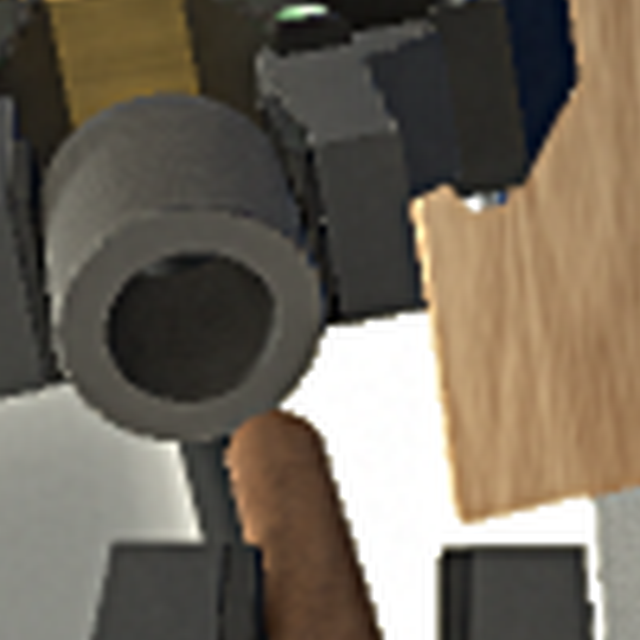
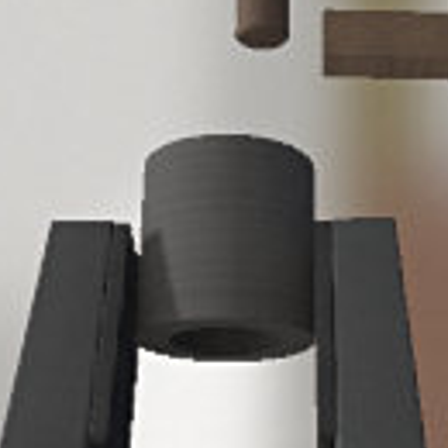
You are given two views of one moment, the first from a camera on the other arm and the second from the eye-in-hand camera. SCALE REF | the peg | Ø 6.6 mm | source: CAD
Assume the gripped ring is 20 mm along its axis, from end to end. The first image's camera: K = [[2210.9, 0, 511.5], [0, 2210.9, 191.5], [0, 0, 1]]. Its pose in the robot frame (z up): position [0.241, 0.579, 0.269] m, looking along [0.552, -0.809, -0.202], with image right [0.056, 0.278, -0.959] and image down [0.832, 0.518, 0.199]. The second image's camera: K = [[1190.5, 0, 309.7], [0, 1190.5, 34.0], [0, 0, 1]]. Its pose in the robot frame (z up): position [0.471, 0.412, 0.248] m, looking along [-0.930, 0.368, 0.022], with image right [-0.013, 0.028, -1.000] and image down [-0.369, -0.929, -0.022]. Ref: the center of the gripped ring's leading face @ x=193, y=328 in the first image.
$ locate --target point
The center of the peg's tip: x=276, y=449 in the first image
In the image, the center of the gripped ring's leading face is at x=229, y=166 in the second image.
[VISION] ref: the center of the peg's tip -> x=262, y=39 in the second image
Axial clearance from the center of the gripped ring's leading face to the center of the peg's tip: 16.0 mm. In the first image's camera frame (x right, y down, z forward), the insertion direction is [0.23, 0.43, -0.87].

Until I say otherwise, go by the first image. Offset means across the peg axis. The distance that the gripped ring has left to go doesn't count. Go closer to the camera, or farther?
Farther.
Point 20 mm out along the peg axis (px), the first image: x=238, y=306
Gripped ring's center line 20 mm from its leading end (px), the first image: x=166, y=208
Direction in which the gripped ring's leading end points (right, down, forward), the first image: [0.23, 0.43, -0.87]
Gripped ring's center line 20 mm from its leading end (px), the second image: x=225, y=338
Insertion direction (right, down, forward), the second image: [-0.01, -0.88, 0.47]
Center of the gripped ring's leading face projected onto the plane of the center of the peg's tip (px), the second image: x=232, y=44
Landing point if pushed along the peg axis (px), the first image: x=219, y=445
